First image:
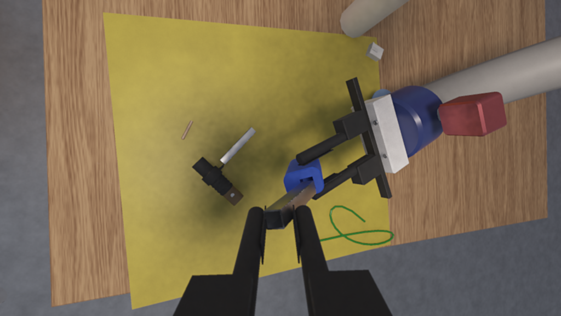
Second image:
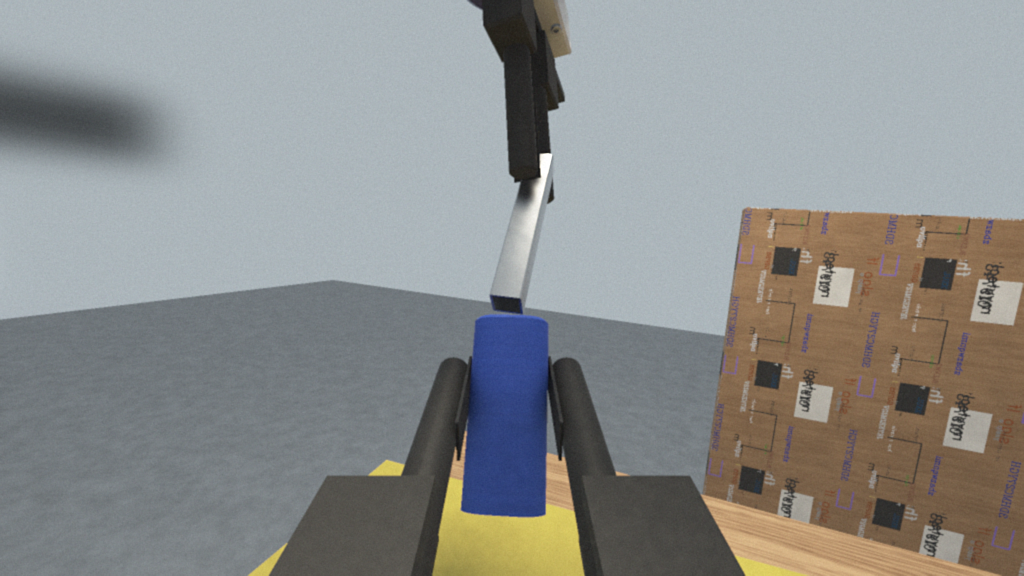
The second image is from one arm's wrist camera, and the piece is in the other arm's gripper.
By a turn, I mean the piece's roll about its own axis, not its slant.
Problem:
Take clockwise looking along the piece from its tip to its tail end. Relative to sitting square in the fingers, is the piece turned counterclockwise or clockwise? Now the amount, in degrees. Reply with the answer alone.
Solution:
clockwise, 11°
